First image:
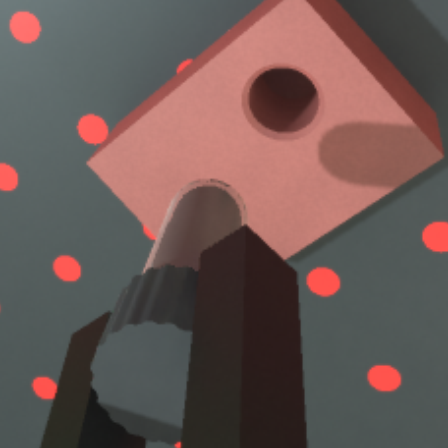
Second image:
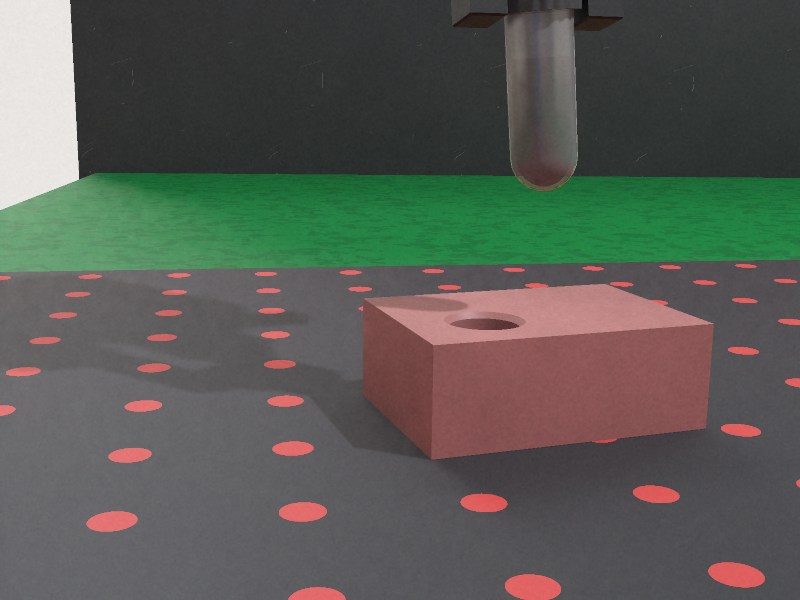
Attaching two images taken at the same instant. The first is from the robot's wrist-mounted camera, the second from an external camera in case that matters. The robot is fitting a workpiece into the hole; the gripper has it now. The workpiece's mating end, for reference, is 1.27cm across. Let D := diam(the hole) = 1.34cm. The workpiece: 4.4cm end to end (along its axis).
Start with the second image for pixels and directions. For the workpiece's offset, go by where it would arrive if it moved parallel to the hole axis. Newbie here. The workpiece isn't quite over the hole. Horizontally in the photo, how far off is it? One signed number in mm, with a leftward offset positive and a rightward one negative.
-10.6 mm
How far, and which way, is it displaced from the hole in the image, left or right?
10.6 mm right
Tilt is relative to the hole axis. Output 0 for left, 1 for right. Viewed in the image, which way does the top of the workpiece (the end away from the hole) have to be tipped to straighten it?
1
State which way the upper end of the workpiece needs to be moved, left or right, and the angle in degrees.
Right, 4.3 degrees
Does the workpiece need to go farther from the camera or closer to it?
Closer to the camera, by 5.5 mm.
